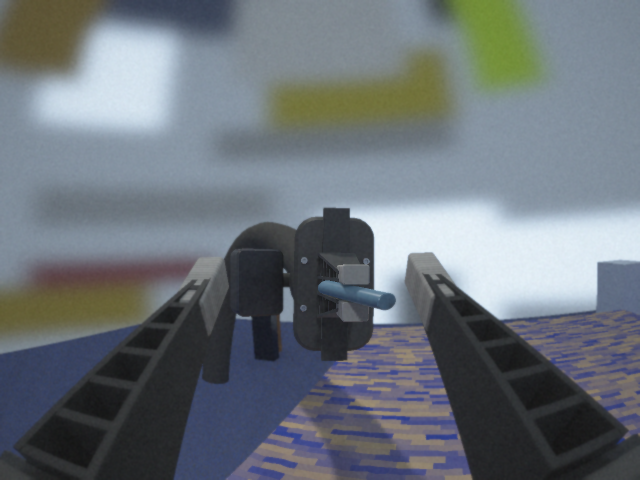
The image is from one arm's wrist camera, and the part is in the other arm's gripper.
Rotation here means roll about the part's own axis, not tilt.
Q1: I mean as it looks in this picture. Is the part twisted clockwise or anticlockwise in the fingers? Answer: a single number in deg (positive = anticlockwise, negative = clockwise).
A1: +5
